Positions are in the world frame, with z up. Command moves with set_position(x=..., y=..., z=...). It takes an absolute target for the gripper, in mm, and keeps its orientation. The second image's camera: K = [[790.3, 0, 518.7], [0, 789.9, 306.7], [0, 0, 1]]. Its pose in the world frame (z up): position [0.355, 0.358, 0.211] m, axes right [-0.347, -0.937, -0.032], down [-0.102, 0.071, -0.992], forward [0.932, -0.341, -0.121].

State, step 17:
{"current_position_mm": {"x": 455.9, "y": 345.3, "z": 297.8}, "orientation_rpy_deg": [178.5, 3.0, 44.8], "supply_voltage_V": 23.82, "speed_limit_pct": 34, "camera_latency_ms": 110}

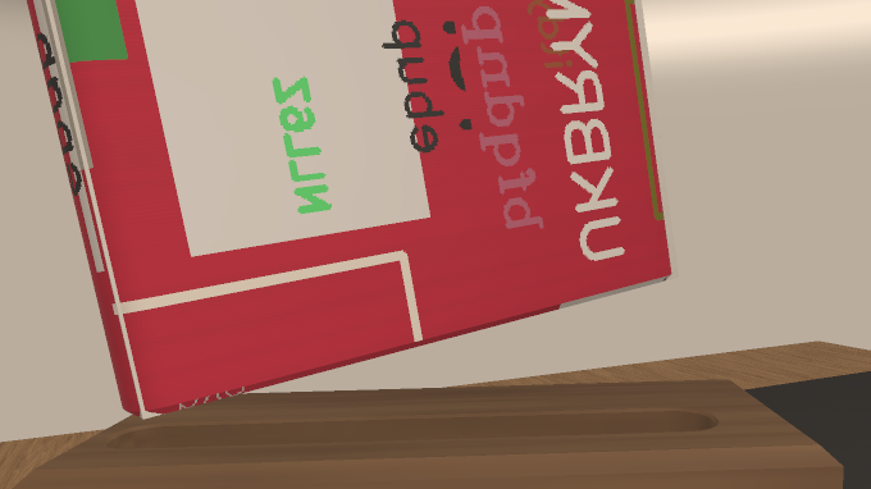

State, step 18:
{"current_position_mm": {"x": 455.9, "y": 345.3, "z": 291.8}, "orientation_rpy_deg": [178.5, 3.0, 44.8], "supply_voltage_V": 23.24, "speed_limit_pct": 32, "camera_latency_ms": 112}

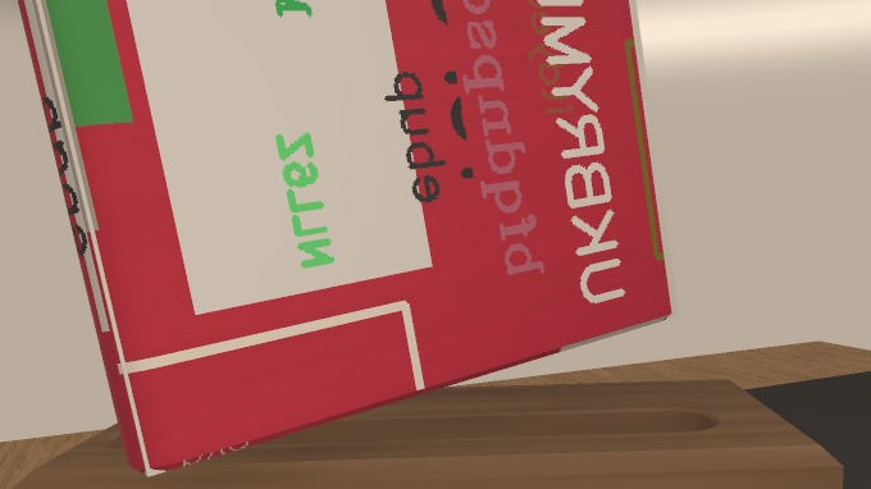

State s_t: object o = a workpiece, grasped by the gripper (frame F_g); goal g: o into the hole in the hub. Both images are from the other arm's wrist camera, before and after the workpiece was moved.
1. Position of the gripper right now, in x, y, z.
{"x": 455.9, "y": 345.3, "z": 291.8}

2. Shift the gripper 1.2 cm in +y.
set_position(x=455.9, y=357.3, z=291.8)
